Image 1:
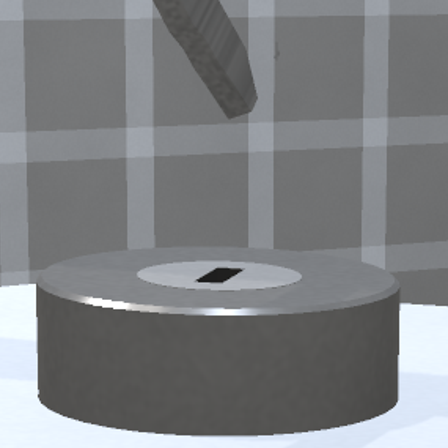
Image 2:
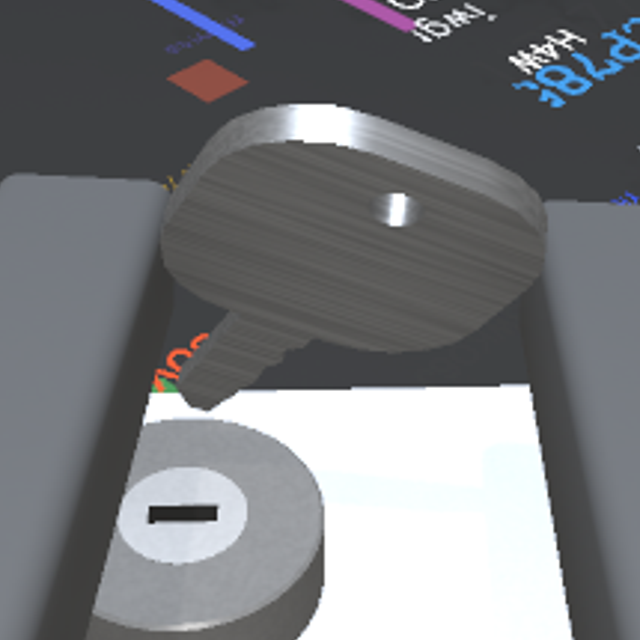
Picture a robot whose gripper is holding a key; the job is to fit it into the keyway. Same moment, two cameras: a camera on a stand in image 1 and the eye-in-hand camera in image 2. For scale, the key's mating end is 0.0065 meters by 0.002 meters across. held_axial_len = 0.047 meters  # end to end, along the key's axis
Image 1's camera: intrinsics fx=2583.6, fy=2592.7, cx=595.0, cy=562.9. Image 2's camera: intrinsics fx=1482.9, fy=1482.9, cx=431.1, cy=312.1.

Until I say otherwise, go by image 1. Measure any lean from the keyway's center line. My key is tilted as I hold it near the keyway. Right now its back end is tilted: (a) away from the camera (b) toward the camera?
b
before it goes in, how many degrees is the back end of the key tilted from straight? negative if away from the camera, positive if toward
+18°
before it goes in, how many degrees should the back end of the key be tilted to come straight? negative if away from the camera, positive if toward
-18°
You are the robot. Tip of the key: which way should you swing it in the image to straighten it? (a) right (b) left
b
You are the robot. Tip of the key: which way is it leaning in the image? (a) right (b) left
a
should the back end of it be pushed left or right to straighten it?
right
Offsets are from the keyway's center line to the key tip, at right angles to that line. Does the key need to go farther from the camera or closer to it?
Farther from the camera, by 2.7 mm.
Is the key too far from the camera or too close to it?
Too close to the camera, by 2.7 mm.
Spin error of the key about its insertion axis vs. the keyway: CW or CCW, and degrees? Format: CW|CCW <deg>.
CW 4
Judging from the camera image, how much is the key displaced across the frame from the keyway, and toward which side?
1.7 mm toward the right
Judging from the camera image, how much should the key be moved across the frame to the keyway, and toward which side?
1.7 mm toward the left
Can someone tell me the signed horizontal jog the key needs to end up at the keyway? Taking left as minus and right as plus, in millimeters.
-1.7 mm
